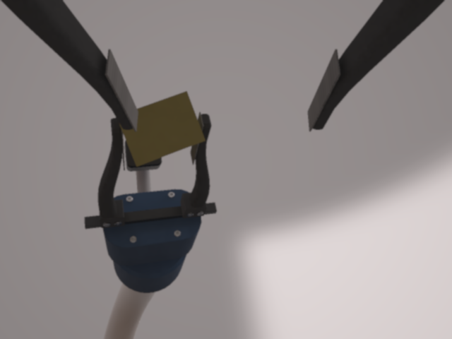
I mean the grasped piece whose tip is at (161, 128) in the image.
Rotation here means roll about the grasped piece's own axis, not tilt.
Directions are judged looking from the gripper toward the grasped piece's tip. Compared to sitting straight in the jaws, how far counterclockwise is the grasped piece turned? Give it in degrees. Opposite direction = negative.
-17

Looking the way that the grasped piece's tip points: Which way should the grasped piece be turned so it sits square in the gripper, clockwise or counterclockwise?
Counterclockwise
